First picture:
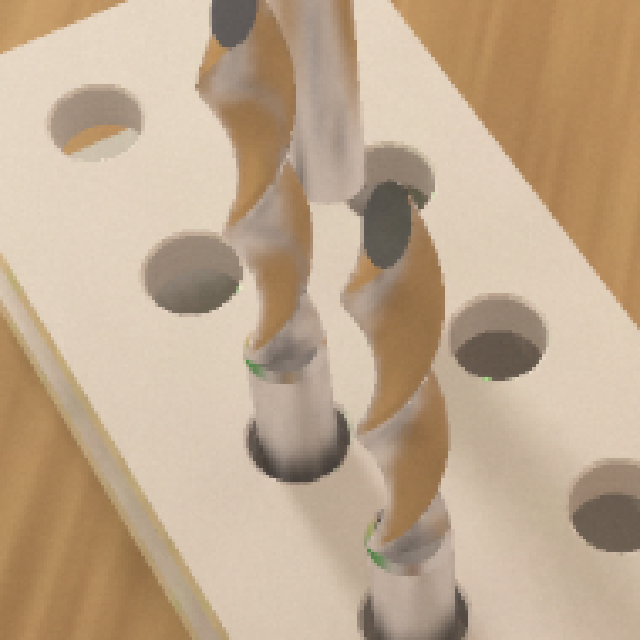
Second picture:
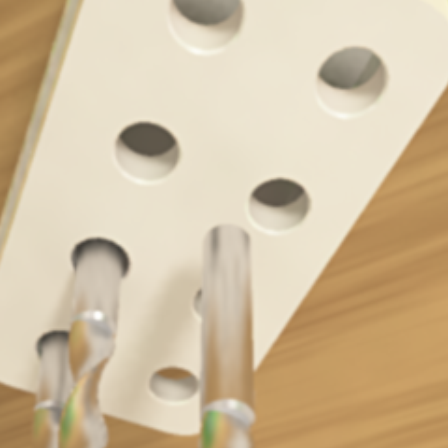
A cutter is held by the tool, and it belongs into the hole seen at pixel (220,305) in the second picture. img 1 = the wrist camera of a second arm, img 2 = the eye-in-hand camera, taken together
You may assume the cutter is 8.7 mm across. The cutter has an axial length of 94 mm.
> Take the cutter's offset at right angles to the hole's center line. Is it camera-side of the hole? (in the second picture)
Yes.
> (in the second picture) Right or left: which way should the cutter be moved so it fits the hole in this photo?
left
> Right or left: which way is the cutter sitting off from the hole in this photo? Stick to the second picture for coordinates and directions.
right
